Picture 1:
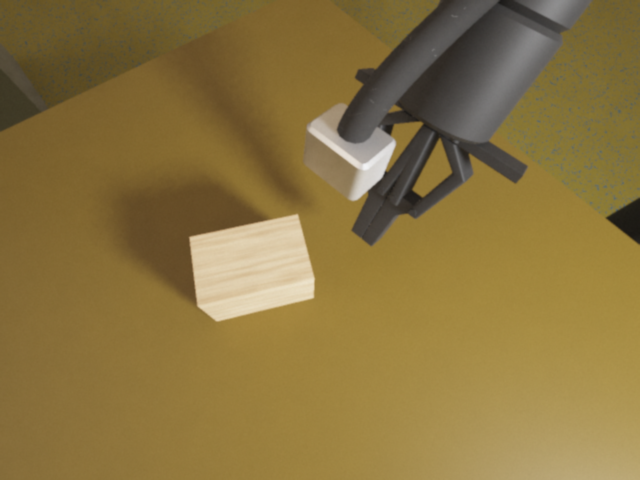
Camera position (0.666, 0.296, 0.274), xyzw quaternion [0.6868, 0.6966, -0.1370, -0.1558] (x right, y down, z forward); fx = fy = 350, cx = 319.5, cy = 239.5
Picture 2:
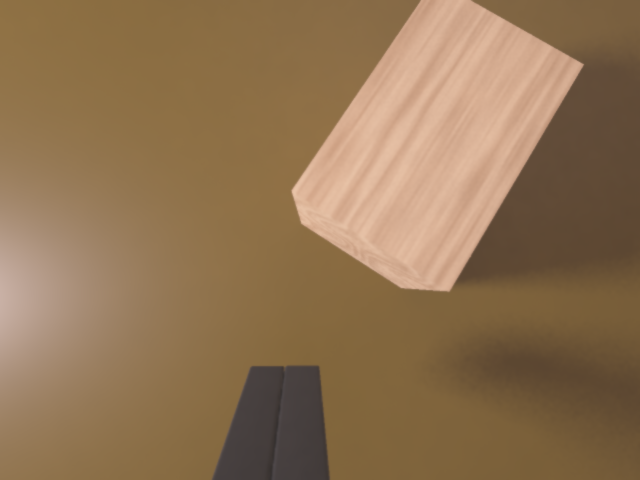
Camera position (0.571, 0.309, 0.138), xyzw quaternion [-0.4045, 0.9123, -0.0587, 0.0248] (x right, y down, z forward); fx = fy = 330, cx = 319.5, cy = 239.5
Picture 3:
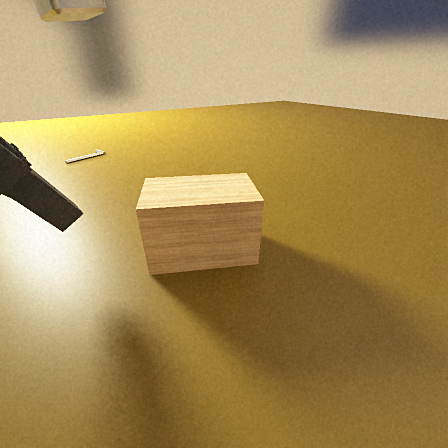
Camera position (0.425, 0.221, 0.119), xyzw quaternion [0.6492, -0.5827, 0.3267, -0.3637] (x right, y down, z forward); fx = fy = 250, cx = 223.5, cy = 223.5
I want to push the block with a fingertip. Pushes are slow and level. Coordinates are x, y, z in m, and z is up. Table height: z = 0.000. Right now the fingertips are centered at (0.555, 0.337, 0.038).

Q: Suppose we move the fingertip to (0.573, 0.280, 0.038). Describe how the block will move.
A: It slides along with almost no turn.

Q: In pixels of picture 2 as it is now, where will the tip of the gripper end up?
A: (386, 215)

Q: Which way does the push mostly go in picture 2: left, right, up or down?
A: up

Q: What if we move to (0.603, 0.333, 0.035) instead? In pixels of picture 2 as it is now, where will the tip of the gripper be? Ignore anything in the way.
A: (195, 257)
